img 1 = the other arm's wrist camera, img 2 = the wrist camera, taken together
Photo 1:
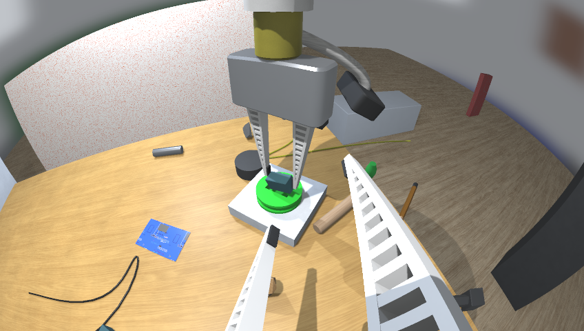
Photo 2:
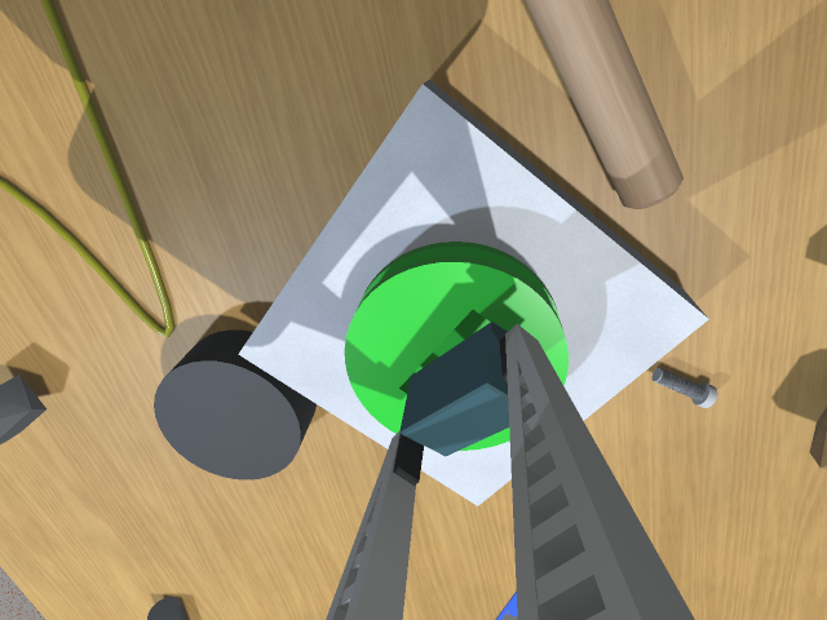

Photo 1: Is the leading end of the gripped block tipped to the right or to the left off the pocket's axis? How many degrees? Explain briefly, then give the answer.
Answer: Leading end at x=283, y=187
20 mm back along its center line: x=278, y=177
If it were straight, that would be at x=283, y=177
The difference has a component of 4.9 px to the left
At about 0.72 px/mm, that's 4.9 / 0.72 = 6.8 mm
Its rear end leans asin(6.8 / 20) = 20° that way, so its leading end points to the right
Answer: Right, 20°

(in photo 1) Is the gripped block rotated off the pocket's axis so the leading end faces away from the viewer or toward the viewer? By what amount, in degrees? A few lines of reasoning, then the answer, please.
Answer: Leading end at x=283, y=187
20 mm back along its center line: x=278, y=177
If it were straight, that would be at x=283, y=177
The difference has a component of 0.3 px away from the viewer
At about 0.5 px/mm, that's 0.3 / 0.5 = 0.6 mm
Its rear end leans asin(0.6 / 20) = 2° that way, so its leading end points toward the viewer
Answer: Toward, 2°

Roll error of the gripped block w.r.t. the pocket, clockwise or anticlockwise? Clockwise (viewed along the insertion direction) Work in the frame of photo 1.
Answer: Clockwise

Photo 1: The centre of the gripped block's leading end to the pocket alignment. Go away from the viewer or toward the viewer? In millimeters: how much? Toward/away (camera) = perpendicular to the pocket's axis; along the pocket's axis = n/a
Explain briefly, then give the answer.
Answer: Photo 1: leading end at x=283, y=187, pocket at x=278, y=188
Photo 2: leading end at x=470, y=362, pocket at x=456, y=366
Let g be the gap along the axis, d the offset away from photo 1's camera, and s the offset to the right in photo 1
s ≈ 6.6 mm
In photo 1 it looks 1.8 mm out along the axis: 0.68 g + 0.74 d - 0.01 s = 1.8
In photo 2 it looks 4.1 mm across the axis (right is positive): -1.0 d + 0.06 s = 4.1
Solving: g = 6.8 mm, d = -3.7 mm
Answer: Away, 3.7 mm

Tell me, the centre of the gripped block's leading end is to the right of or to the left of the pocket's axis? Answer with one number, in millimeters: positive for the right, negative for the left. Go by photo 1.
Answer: 6.6

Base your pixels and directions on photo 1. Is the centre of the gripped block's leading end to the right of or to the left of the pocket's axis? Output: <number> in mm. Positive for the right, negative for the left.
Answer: 6.6
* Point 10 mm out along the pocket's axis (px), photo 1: x=278, y=183
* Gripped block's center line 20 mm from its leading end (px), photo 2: x=464, y=421
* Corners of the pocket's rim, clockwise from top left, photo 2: x=472, y=309, x=519, y=343, x=442, y=417, x=398, y=388
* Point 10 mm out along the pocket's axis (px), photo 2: x=455, y=385
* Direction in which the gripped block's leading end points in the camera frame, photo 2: [0.16, -0.73, 0.67]
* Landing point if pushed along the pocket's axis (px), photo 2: x=471, y=350
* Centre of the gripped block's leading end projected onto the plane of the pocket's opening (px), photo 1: x=283, y=190
